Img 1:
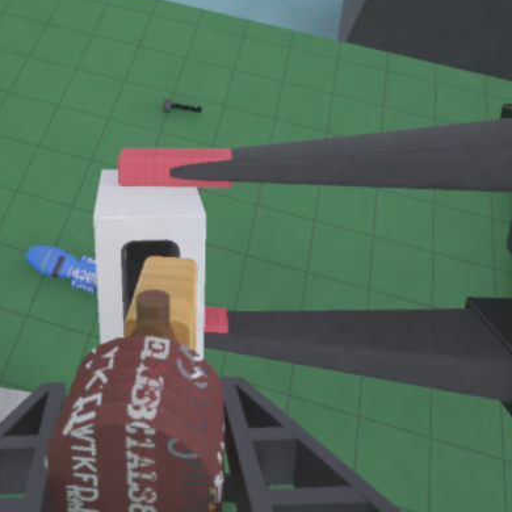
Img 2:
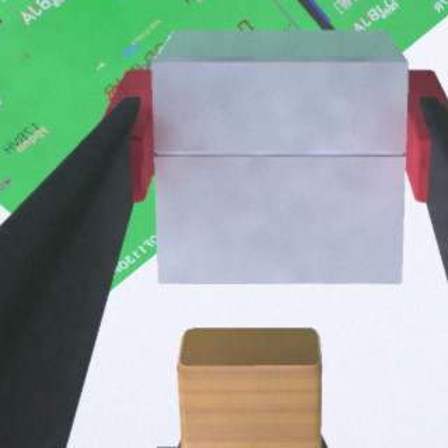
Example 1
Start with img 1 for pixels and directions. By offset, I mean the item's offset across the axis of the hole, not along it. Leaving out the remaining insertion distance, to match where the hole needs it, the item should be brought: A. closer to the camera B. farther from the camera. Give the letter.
B
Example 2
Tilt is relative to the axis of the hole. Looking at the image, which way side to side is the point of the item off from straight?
Right
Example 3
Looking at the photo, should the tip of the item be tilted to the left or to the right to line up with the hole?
To the left.
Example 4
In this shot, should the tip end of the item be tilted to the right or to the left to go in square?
It should be tilted to the left.
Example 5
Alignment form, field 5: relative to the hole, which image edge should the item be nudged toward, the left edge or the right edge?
Left edge
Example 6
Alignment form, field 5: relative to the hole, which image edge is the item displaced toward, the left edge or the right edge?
Right edge
